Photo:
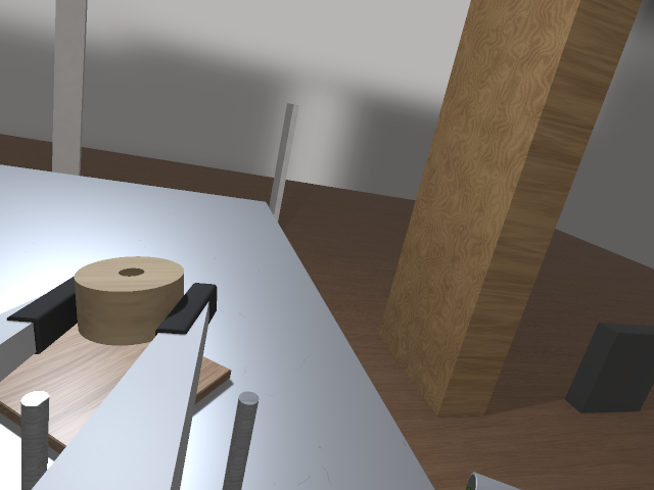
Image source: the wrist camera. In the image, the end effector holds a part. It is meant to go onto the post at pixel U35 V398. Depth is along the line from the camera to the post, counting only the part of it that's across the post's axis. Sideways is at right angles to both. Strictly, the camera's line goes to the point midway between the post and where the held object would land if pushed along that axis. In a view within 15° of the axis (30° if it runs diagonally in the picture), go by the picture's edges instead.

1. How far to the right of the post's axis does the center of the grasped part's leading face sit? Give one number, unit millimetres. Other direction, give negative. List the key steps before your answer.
Leading end at [133, 321], post at [35, 398]
Gap along the axis ≈ 17.0 mm
Pushed straight on, it lands at [129, 367]
Its miss has a component of 92.6 px to the right
Scale that way ≈ 3.82 px/mm
Offset = 92.6 / 3.82 = 24.2 mm
Answer: 24.2
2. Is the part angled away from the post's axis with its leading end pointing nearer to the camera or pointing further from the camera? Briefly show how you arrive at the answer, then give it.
Leading end at [133, 321]
10 mm back along its center line: [132, 292]
If it were straight, that would be at [135, 292]
The difference has a component of 1.0 px further from the camera
At about 1.47 px/mm, that's 1.0 / 1.47 = 0.7 mm
Its top leans asin(0.7 / 10) = 4° that way, so its leading end points nearer to the camera
Answer: Nearer
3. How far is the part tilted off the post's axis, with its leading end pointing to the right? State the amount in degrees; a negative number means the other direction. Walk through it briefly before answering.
Leading end at [133, 321]
10 mm back along its center line: [132, 292]
If it were straight, that would be at [135, 292]
The difference has a component of 3.5 px to the left
At about 3.57 px/mm, that's 3.5 / 3.57 = 1.0 mm
Its top leans asin(1.0 / 10) = 6° that way, so its leading end points to the right
Answer: 6
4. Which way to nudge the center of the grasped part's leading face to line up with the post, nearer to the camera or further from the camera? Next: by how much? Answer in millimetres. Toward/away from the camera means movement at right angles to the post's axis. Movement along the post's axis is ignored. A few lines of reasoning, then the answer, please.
Leading end at [133, 321], post at [35, 398]
Gap along the axis ≈ 17.0 mm
Pushed straight on, it lands at [129, 367]
Its miss has a component of 22.1 px further from the camera
Scale that way ≈ 2.06 px/mm
Offset = 22.1 / 2.06 = 10.7 mm
Answer: 10.7 mm nearer
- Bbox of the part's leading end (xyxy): [78, 301, 183, 346]
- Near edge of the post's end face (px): [33, 406]
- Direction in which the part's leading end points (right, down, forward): [-0.09, 0.96, 0.28]
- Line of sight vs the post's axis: 53 degrees
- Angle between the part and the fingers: 90 degrees
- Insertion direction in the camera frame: [-0.21, 0.93, 0.29]
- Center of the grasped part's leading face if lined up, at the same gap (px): [36, 345]
